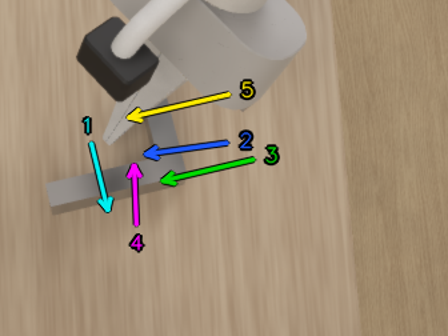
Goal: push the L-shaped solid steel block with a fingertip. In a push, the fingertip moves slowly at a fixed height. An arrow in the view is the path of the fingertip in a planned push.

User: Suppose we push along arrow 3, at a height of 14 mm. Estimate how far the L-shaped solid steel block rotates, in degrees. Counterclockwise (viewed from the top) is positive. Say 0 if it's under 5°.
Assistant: -13

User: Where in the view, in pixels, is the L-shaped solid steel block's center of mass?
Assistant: [132, 156]

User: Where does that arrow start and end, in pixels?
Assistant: From [253, 159] to [163, 180]
